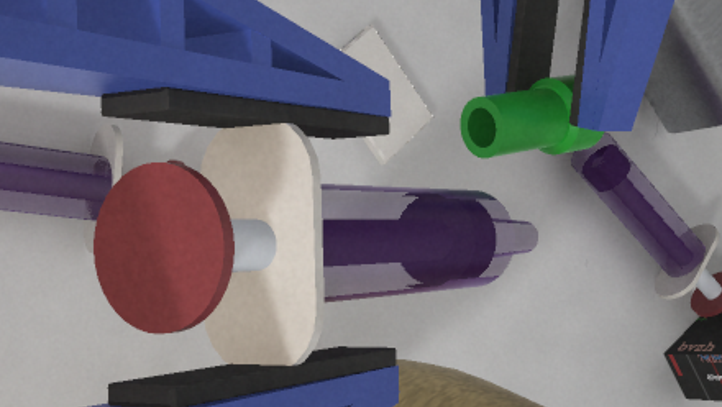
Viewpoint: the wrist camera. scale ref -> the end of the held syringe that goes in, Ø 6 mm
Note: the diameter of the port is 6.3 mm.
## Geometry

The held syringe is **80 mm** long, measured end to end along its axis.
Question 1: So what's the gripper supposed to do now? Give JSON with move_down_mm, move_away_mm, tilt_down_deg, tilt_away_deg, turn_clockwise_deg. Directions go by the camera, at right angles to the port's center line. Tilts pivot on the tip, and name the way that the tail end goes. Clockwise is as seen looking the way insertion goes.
{"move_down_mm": -17.6, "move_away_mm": 8.5, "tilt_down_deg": 7, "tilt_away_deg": 20, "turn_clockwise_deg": 0}
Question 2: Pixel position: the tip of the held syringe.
(524, 237)
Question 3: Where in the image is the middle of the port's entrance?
(481, 127)
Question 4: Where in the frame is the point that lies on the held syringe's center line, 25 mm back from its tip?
(442, 239)
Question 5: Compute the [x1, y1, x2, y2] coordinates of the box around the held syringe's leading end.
[509, 221, 538, 252]
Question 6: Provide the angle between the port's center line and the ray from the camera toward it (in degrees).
45.9
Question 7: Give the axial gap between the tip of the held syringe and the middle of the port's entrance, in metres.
0.004
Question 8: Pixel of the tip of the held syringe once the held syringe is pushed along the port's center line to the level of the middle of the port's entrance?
(543, 232)
